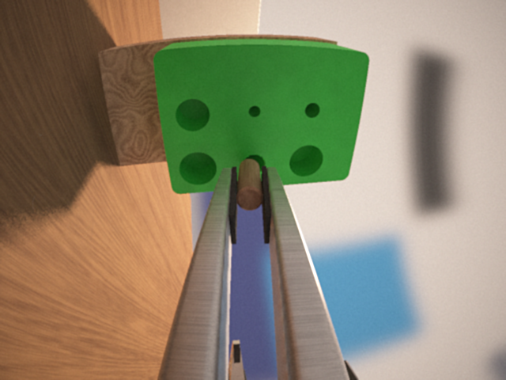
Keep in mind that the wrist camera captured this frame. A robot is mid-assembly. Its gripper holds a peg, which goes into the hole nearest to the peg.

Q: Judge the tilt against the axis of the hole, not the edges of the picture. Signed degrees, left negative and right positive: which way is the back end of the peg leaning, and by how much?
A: -5°
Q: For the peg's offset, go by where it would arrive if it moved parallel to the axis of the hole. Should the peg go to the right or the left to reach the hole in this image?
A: The right
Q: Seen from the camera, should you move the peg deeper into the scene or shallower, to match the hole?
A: Deeper
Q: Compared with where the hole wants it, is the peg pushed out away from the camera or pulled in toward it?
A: Pulled in
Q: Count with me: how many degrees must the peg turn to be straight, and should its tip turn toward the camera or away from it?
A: 14 degrees, toward the camera.
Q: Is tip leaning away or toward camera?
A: away
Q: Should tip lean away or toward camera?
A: toward
